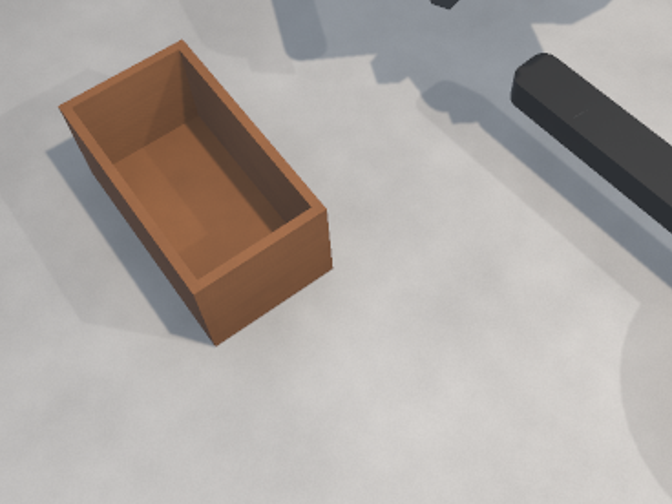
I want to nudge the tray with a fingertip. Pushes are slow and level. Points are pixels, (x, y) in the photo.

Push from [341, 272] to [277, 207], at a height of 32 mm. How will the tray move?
It slides, and turns counterclockwise by about 10° (seen from above).
